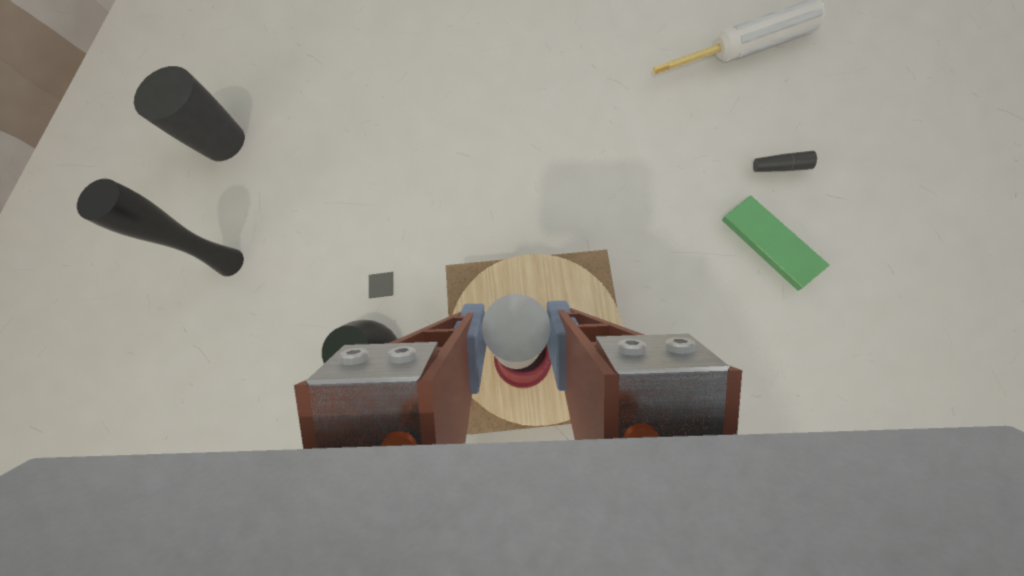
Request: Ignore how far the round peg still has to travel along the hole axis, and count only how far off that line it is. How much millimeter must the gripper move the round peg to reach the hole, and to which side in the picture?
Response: 3.0 mm to the right
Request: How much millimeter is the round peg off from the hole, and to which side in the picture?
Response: 3.0 mm to the left
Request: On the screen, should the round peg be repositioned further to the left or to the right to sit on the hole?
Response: It should be repositioned further to the right.
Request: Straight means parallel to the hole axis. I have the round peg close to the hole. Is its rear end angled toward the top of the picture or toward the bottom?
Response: Bottom
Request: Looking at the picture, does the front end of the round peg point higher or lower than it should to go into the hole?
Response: higher
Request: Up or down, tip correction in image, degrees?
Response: Down 6°
